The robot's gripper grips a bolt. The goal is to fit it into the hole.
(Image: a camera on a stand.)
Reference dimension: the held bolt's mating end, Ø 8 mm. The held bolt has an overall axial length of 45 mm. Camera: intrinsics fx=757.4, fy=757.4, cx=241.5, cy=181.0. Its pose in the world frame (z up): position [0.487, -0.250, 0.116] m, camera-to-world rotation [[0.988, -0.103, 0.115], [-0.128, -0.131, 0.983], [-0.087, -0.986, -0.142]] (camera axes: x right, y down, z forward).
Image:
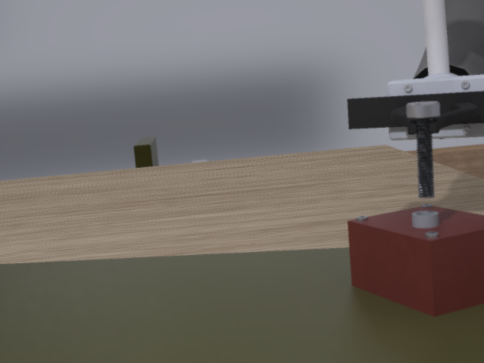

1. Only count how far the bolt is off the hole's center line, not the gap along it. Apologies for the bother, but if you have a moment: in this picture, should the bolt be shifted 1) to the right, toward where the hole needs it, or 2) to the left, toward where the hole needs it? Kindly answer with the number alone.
2

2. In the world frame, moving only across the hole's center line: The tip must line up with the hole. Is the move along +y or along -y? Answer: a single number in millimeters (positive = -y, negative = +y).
-5.1
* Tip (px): (426, 197)
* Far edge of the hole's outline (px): (425, 211)
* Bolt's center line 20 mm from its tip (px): (424, 155)

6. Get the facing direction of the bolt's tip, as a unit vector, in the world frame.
[-0.01, 0.01, -1.00]
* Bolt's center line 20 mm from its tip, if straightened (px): (424, 155)
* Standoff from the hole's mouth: 8.8 mm

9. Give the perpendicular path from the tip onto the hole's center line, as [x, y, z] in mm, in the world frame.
[0.8, 5.1, 0.0]

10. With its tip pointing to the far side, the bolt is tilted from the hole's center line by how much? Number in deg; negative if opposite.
0

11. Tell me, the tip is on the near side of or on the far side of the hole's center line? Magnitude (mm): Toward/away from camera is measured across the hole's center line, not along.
Can't tell exactly from this view: somewhere between 14.0 mm to the near side and 3.0 mm to the near side. I'd look again from closer, or from another side.
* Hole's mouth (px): (425, 213)
